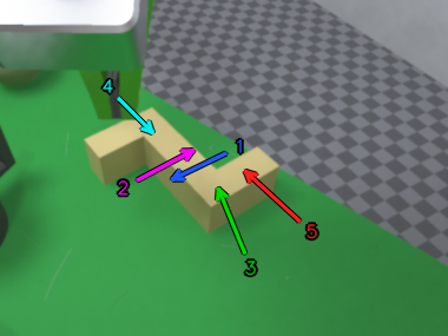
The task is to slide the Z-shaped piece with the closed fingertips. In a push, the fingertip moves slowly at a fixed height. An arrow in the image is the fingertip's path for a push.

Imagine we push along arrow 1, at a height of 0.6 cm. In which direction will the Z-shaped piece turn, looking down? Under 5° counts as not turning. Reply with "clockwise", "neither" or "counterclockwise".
neither
